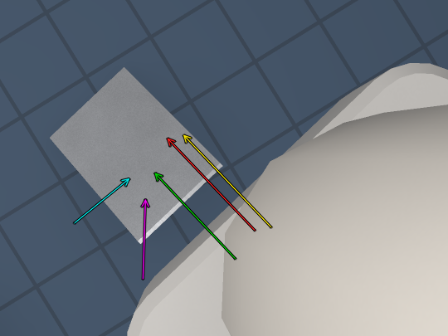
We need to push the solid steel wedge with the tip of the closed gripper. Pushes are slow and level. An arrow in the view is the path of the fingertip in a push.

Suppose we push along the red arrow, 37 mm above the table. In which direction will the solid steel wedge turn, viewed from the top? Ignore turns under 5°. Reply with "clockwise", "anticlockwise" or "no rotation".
anticlockwise
